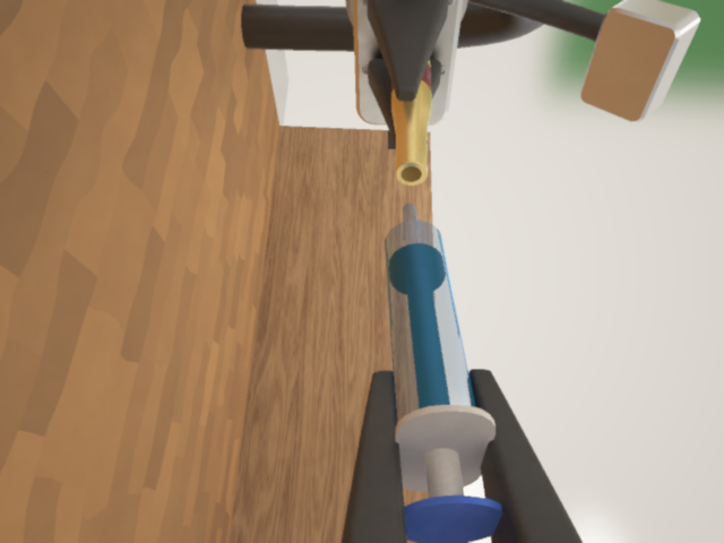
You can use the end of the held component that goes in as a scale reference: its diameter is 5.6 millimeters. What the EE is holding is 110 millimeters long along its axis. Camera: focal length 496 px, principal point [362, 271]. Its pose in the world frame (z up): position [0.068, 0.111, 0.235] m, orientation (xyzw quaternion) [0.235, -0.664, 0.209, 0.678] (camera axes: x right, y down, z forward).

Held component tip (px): [408, 208]
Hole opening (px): [411, 174]
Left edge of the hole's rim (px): [400, 174]
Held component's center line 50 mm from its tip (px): [421, 309]
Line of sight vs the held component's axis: 37 degrees
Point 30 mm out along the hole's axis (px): [411, 237]
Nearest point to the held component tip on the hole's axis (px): [411, 189]
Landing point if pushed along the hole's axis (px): [408, 193]
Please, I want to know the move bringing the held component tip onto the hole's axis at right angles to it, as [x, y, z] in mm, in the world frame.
[9.4, 0.0, -0.1]
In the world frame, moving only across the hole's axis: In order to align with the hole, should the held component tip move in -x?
No
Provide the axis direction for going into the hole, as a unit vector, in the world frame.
[0.00, -1.00, 0.03]
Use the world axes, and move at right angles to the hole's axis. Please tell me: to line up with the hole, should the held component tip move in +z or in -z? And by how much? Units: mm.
-z, 0.1 mm
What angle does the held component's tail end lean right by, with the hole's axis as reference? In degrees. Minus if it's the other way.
+5
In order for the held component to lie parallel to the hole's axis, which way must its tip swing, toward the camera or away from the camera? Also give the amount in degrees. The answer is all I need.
Toward, 9 degrees
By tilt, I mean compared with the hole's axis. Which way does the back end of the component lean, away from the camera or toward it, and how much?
Toward the camera, 9 degrees.
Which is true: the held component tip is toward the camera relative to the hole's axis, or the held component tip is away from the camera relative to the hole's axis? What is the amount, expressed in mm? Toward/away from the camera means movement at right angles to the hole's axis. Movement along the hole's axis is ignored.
Away, 9.3 mm
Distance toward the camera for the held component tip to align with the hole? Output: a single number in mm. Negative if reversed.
+9.3
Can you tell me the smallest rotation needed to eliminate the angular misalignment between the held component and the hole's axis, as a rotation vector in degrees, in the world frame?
[-4, 0, 10]
